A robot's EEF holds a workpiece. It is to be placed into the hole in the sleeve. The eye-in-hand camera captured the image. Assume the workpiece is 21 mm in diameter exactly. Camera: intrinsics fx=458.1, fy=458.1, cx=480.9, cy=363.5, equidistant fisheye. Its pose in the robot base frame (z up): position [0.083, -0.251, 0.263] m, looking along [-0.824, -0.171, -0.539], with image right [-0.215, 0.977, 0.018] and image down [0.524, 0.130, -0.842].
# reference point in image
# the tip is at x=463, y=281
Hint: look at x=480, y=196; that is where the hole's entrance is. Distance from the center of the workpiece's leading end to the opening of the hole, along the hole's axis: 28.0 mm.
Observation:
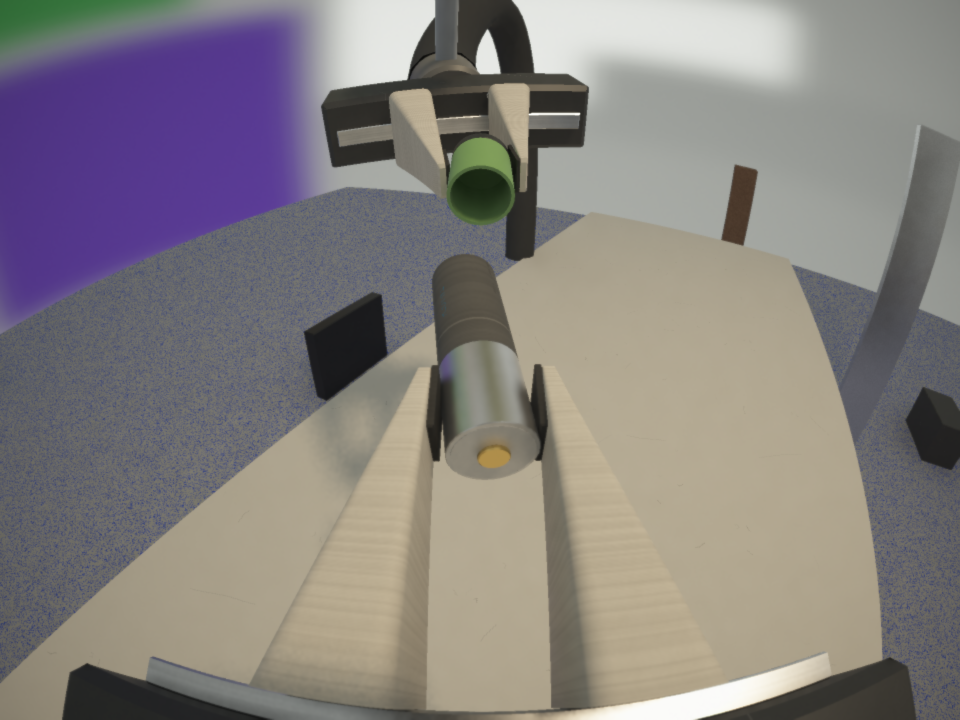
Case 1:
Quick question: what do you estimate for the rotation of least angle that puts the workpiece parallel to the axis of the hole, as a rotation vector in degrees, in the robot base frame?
[-3, 5, -7]

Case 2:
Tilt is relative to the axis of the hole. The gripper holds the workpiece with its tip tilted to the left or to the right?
The tip is tilted to the left.

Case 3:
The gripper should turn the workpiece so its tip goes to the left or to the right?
So the tip goes to the right.

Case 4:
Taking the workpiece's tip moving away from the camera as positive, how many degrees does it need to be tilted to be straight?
-5°

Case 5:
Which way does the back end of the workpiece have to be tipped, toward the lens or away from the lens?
Away from the lens

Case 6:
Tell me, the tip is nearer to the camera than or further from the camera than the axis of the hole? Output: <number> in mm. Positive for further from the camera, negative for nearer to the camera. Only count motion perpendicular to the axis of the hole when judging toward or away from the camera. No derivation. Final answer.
17.5

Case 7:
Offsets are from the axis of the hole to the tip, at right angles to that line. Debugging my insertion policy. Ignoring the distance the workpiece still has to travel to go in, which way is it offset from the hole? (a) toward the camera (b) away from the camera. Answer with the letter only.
b

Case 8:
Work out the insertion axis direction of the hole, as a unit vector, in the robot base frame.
[-0.94, -0.21, 0.25]

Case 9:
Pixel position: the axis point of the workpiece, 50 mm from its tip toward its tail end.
x=482, y=389

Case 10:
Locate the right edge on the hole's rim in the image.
x=511, y=197

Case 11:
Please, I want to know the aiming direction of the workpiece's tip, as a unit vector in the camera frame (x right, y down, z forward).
[-0.12, -0.67, 0.73]

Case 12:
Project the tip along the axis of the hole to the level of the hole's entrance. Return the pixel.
x=465, y=237

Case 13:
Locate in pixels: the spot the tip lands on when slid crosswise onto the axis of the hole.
x=480, y=236

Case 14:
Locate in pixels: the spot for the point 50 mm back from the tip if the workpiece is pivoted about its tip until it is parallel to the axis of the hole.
x=458, y=401
